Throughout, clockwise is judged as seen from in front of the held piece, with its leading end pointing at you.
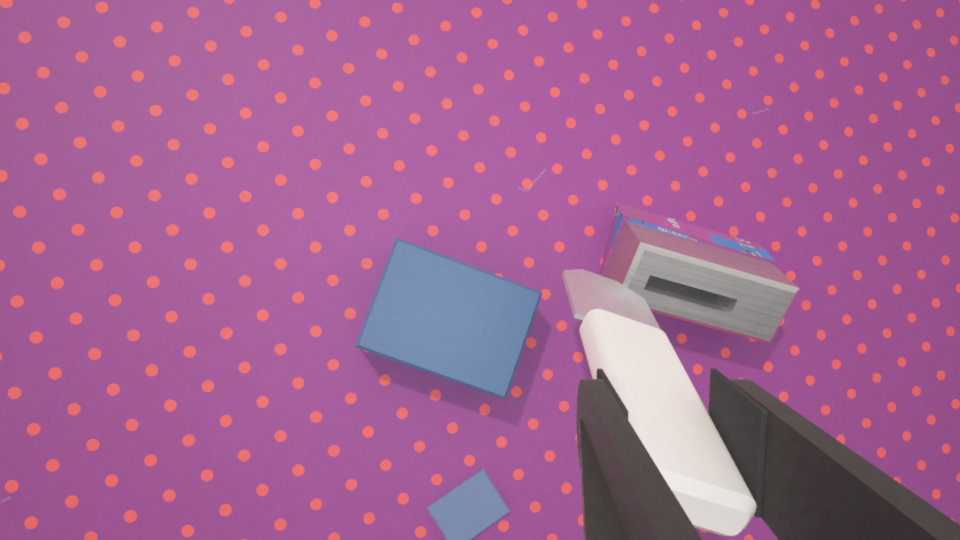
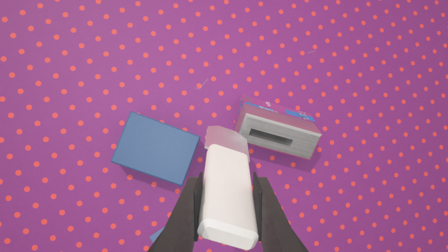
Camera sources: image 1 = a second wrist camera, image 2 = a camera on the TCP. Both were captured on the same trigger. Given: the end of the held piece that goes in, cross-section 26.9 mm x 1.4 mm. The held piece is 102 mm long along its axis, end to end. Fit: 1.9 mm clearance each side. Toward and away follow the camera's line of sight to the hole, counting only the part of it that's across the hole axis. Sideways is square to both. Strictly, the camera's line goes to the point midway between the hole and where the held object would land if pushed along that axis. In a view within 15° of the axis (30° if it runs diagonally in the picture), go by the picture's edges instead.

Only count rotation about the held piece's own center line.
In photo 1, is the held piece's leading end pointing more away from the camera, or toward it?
away

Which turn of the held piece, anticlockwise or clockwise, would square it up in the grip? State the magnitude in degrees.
clockwise, 21°

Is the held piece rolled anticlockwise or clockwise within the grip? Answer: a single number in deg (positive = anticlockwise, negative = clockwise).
+21
